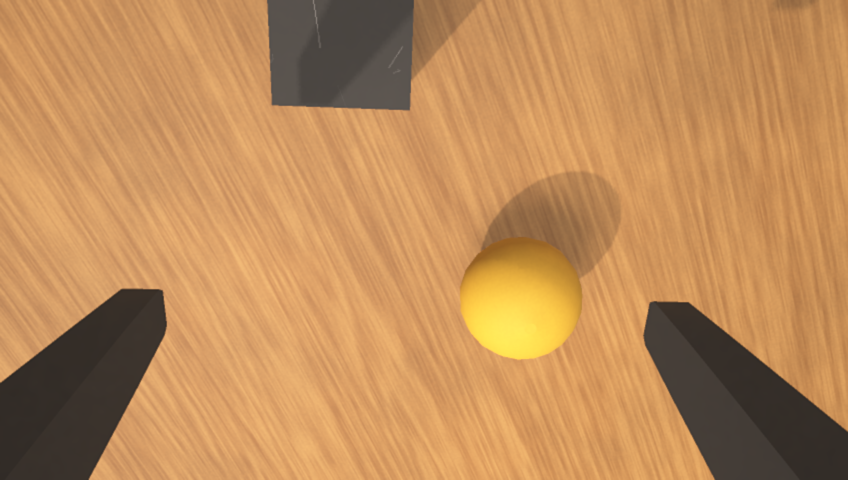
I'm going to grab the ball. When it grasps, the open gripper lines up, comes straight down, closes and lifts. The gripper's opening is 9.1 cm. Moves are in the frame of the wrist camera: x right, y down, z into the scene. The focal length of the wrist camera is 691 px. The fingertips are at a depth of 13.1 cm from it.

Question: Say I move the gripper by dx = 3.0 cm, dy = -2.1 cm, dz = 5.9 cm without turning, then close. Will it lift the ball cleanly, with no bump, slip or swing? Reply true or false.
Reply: false
